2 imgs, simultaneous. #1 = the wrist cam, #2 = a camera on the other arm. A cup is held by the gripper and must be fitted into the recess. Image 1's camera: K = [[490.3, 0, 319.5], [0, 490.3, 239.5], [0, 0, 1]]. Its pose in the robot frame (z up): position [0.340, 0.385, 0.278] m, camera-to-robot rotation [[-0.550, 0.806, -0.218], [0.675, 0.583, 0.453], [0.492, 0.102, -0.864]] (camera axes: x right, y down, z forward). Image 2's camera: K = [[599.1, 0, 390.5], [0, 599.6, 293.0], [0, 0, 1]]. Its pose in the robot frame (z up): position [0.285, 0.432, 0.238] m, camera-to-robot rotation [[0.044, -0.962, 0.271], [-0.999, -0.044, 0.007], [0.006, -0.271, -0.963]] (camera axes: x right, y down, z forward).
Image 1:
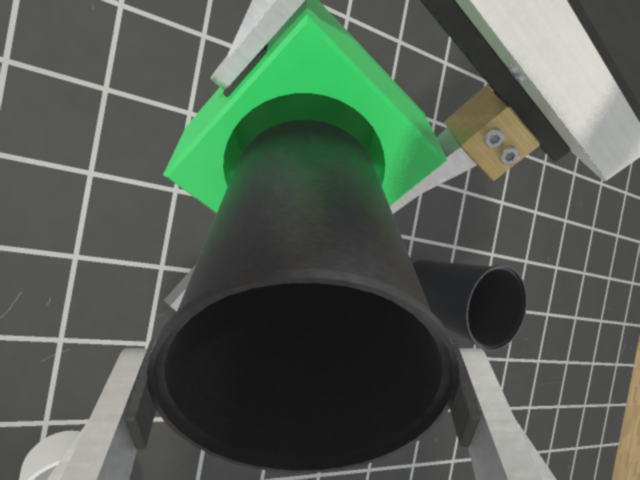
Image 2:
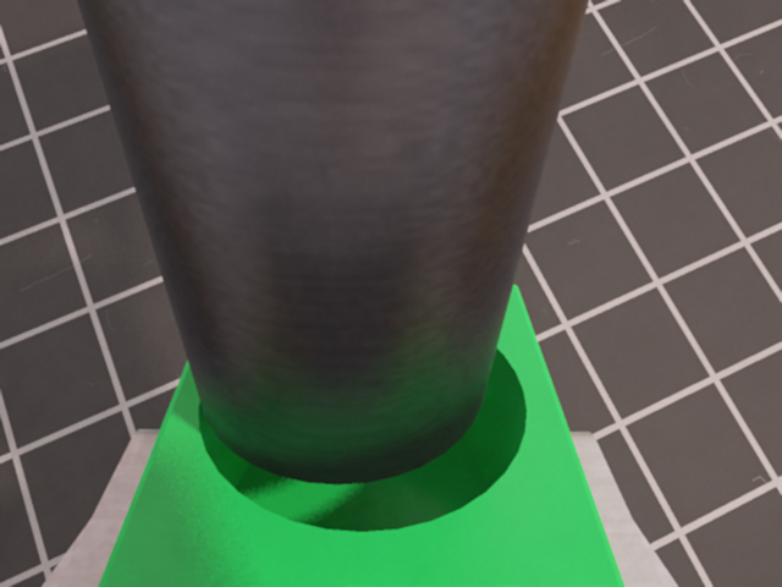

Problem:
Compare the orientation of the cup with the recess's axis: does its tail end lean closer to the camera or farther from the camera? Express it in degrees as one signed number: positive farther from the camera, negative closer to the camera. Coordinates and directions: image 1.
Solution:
0
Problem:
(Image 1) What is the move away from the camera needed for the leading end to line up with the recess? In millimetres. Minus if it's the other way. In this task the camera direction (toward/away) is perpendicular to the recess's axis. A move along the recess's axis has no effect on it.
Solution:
-4.2
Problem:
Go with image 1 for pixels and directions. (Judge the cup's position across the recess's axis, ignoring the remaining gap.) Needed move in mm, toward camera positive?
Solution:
4.2 mm
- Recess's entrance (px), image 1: (304, 171)
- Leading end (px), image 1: (305, 186)
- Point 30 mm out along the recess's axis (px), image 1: (304, 232)
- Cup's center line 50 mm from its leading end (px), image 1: (304, 306)
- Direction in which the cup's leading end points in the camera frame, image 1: [-0.02, -0.60, 0.80]
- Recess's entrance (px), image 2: (364, 389)
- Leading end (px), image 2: (344, 369)
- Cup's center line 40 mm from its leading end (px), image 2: (340, 100)
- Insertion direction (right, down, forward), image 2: [-0.03, 0.83, 0.56]
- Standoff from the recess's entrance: 1.2 mm
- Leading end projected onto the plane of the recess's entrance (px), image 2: (344, 375)
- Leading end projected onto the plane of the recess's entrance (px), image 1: (305, 184)
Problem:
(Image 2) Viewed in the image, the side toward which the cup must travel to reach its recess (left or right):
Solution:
Right
